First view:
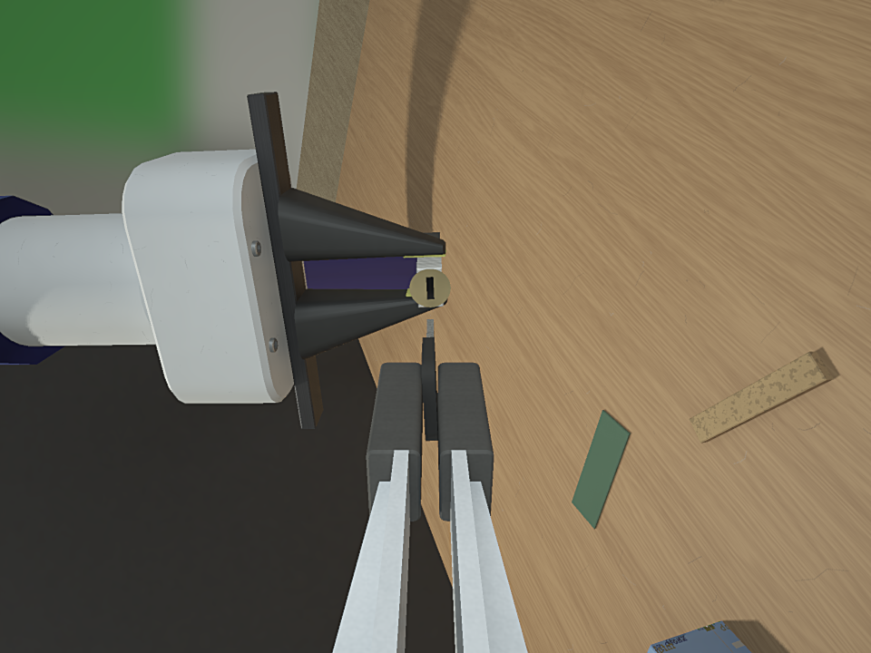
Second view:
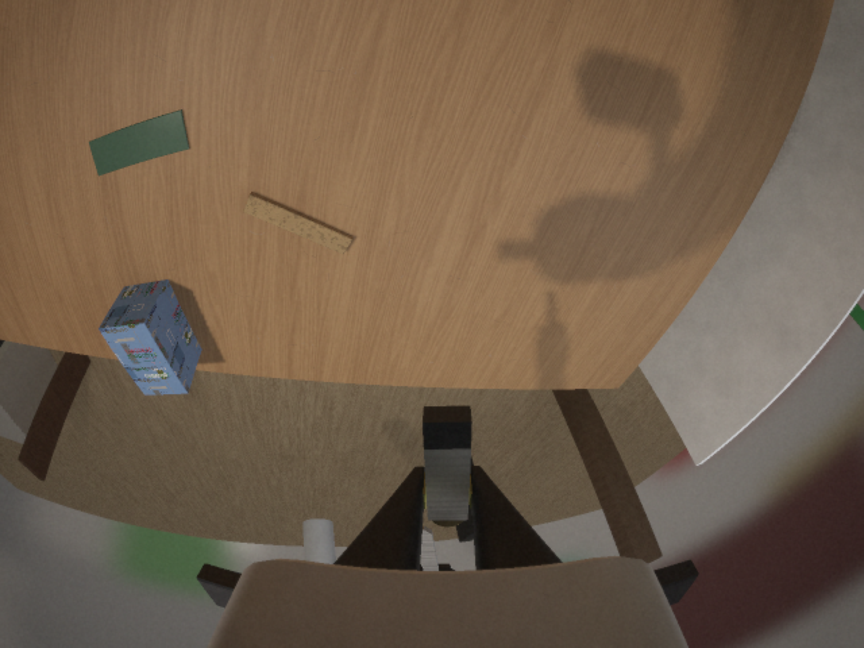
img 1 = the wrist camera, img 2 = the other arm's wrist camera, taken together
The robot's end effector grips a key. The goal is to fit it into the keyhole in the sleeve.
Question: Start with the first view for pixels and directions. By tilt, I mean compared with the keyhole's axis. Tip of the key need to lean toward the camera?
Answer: Yes
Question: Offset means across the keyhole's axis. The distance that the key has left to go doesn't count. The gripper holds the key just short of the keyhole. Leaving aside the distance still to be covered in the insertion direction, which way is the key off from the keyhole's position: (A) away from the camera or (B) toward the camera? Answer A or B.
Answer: A
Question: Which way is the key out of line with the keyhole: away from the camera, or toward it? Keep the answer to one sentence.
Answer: It is out of line away from the camera.
